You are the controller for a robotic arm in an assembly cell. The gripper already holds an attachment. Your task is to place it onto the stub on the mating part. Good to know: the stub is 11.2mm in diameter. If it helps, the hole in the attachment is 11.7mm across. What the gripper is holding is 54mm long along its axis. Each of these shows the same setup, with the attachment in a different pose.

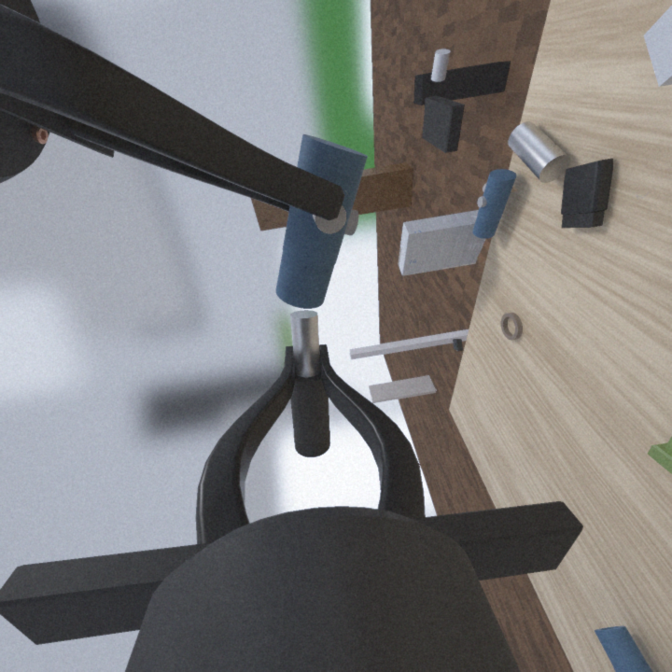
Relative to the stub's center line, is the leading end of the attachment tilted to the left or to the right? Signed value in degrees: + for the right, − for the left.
-15

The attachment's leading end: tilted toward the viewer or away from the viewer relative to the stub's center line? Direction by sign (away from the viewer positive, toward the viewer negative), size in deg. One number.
+16

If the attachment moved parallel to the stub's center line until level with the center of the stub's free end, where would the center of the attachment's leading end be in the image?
(301, 310)

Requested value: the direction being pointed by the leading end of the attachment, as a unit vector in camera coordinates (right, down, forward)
[-0.27, 0.78, 0.57]

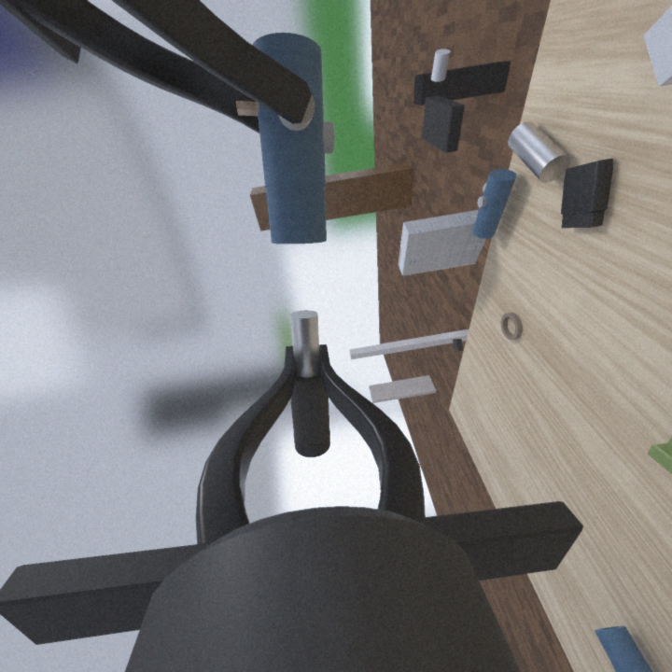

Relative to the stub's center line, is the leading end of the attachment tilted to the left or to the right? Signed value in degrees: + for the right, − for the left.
0

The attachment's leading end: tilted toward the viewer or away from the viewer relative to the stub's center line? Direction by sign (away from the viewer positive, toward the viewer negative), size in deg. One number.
0

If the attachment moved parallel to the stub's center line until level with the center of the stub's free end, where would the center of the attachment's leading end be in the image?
(304, 314)

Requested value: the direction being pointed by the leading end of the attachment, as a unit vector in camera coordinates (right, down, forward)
[0.02, 0.93, 0.38]

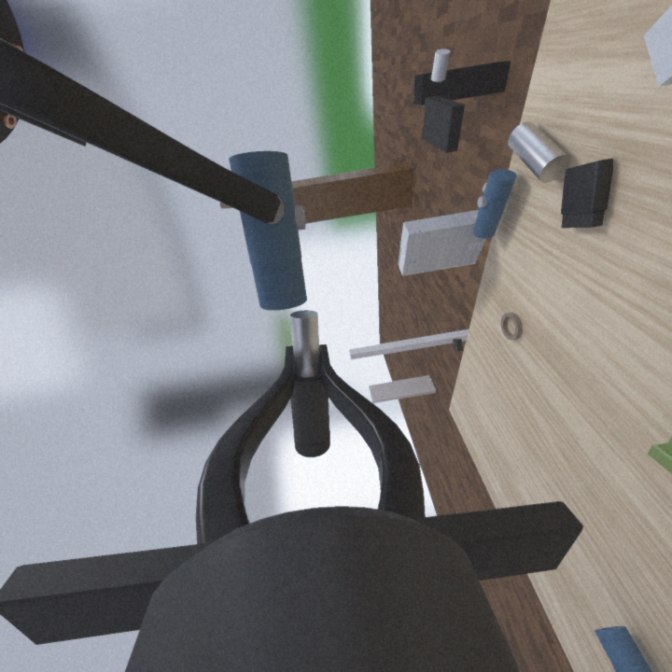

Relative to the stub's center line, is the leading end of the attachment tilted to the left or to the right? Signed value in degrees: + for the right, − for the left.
+4

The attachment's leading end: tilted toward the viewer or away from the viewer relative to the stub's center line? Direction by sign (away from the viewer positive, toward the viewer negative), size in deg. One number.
0

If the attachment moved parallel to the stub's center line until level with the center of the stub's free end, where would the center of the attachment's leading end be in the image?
(284, 308)

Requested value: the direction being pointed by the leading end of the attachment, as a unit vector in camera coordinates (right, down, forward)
[0.10, 0.92, 0.39]

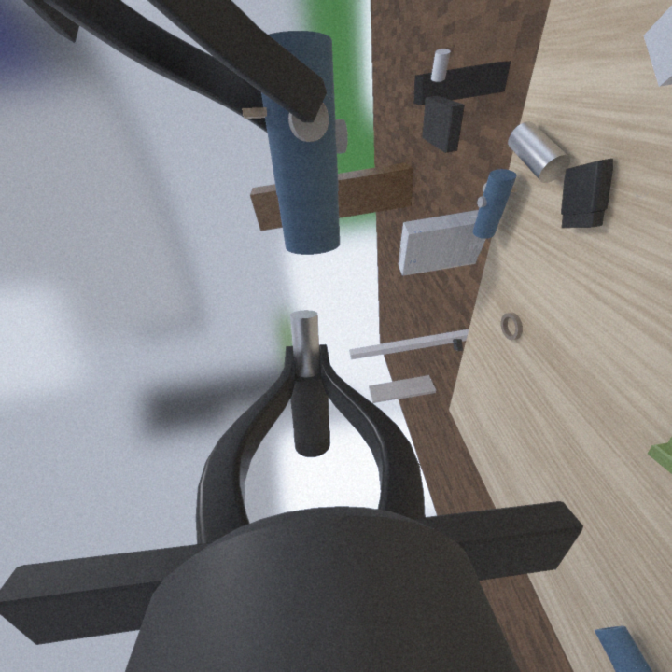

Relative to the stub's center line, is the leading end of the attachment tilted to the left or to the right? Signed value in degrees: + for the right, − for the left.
+3

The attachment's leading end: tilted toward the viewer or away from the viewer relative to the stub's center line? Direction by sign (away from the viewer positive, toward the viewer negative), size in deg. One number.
+11

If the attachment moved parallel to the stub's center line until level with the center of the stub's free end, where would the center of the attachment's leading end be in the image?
(316, 314)

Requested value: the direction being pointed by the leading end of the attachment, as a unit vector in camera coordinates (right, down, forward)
[0.05, 0.83, 0.56]

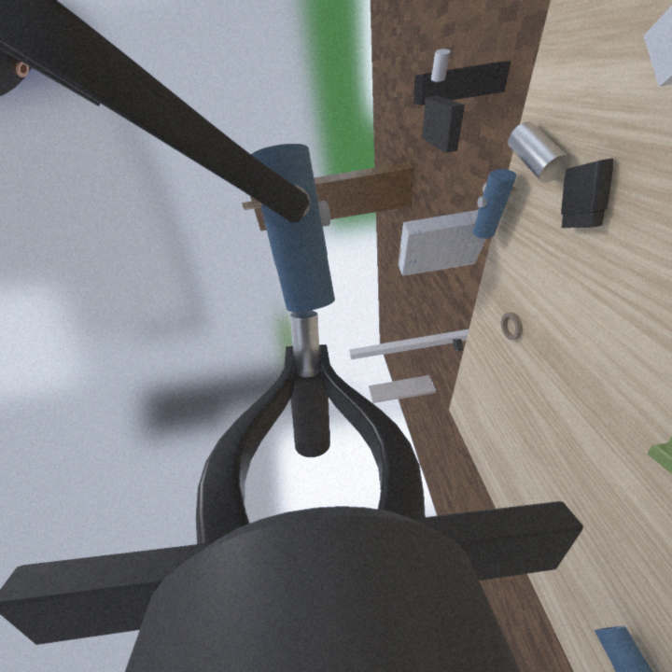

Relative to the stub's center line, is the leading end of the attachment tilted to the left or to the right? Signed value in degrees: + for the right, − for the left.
+8

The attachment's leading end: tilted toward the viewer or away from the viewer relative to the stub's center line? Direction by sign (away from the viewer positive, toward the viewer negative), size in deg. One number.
-3

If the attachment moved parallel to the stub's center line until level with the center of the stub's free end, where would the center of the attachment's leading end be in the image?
(311, 312)

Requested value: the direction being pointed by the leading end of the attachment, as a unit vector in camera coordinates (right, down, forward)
[0.17, 0.92, 0.34]

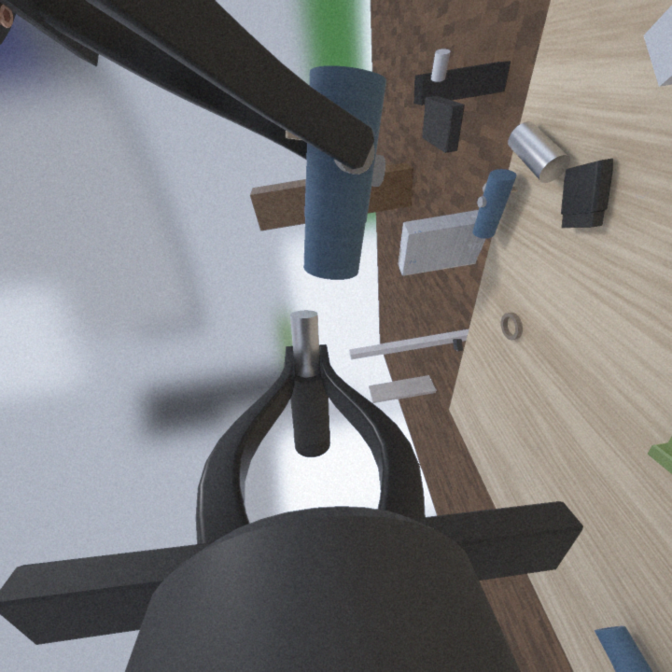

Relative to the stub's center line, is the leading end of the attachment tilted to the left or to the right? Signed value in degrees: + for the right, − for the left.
-6

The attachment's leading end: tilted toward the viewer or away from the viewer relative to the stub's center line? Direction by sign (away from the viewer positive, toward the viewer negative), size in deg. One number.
+10

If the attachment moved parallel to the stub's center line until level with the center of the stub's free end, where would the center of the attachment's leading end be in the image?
(332, 317)

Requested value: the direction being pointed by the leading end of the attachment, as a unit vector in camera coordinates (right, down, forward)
[-0.09, 0.85, 0.52]

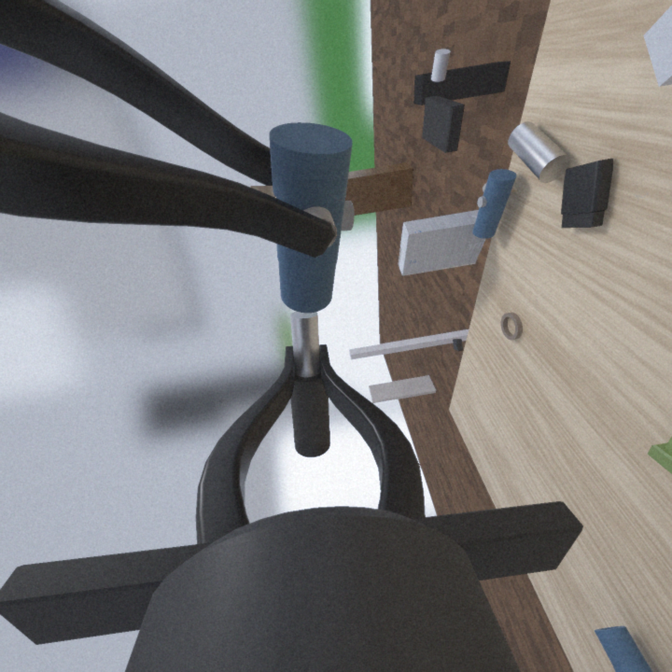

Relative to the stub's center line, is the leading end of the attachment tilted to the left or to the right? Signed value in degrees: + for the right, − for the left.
-4

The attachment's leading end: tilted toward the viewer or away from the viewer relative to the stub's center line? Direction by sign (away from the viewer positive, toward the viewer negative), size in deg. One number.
+30

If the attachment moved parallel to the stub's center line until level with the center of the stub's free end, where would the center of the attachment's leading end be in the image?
(307, 314)

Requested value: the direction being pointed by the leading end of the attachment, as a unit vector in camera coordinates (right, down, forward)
[-0.10, 0.62, 0.78]

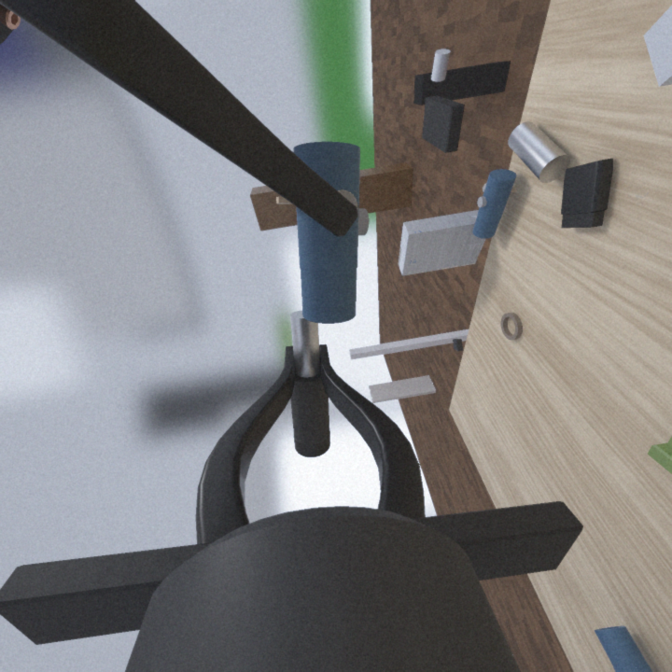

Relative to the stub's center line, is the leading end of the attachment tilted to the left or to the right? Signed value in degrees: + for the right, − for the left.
-1

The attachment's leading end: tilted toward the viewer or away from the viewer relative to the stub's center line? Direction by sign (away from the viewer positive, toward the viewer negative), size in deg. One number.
0

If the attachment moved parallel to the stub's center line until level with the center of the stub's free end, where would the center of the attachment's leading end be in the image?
(329, 318)

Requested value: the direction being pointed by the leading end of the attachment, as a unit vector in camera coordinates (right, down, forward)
[0.01, 0.93, 0.38]
